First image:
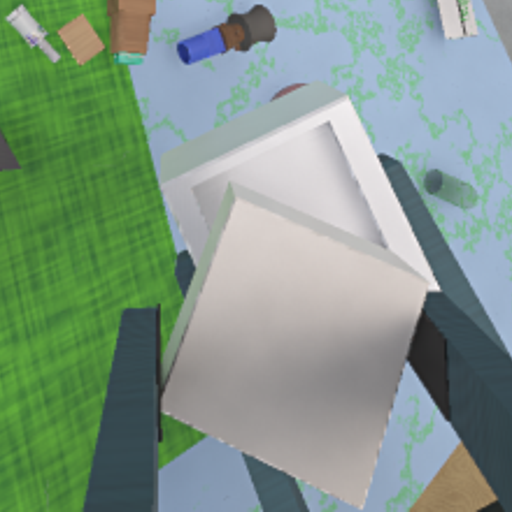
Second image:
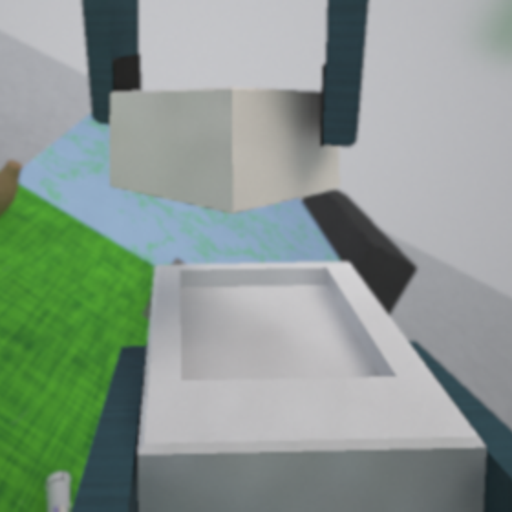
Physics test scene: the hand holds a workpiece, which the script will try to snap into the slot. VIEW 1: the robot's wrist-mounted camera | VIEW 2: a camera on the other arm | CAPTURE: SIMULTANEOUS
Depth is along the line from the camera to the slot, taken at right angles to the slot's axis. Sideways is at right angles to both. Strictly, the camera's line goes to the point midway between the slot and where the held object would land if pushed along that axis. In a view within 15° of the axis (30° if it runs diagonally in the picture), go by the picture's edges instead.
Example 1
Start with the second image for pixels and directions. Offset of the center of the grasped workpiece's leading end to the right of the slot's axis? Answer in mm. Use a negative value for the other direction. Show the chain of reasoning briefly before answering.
Leading end at (223, 188), slot at (268, 313)
Gap along the axis ≈ 34.4 mm
Pushed straight in, it lands at (224, 314)
Its miss has a component of 44.1 px to the left
Scale that way ≈ 3.81 px/mm
Offset = 44.1 / 3.81 = 11.6 mm
=> -11.6

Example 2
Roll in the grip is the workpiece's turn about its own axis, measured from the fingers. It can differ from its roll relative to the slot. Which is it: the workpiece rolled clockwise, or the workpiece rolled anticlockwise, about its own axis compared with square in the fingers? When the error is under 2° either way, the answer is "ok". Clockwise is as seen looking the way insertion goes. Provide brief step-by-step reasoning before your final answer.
Across its leading end, its midline runs from (170, 178) to (292, 199)
Square in the fingers, that would run from (152, 183) to (305, 193)
So it's rolled about 25° clockwise
=> Clockwise

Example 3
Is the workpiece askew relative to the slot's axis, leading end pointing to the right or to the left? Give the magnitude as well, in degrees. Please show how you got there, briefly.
Leading end at (223, 188)
20 mm back along its center line: (223, 110)
If it were straight, that would be at (223, 111)
The difference has a component of 0.8 px to the left
At about 3.88 px/mm, that's 0.8 / 3.88 = 0.2 mm
Its back end leans asin(0.2 / 20) = 1° that way, so its leading end points to the right
=> Right, 1°

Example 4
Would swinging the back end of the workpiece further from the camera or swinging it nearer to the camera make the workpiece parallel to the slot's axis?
Nearer
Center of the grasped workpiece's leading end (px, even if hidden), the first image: (279, 302)
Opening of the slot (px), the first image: (293, 226)
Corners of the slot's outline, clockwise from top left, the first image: (189, 188), (329, 120), (397, 264), (256, 335)
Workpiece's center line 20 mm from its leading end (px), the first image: (291, 335)
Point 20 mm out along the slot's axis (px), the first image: (309, 254)
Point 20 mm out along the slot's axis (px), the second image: (268, 240)
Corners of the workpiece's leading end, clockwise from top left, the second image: (111, 187), (218, 172), (337, 188), (232, 214)
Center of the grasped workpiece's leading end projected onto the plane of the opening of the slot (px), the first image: (258, 244)
